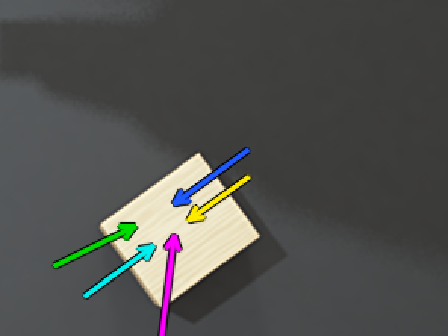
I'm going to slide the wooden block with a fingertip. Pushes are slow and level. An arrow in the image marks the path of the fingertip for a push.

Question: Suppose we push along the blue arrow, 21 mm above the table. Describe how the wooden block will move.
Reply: It slides, and turns counterclockwise by about 20° (seen from above).

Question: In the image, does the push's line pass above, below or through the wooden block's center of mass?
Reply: Above it
